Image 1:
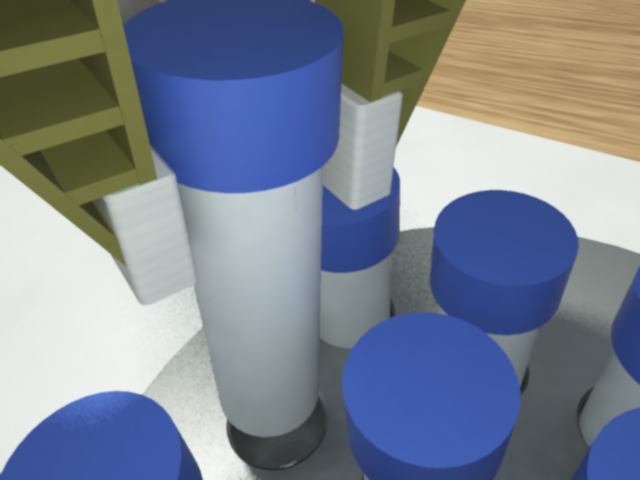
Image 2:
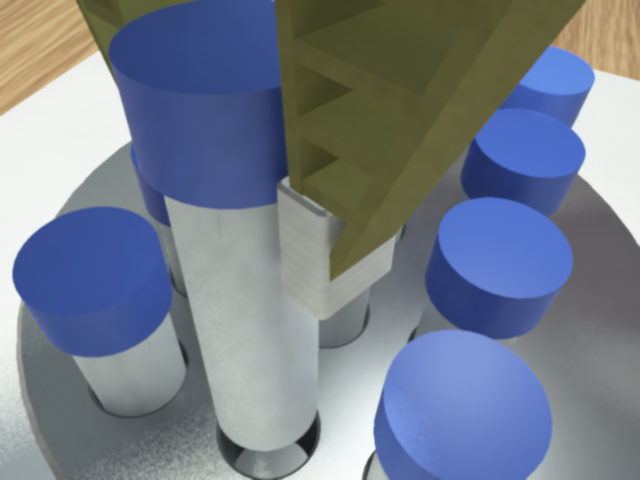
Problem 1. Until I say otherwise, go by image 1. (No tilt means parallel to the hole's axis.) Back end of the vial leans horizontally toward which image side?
Right
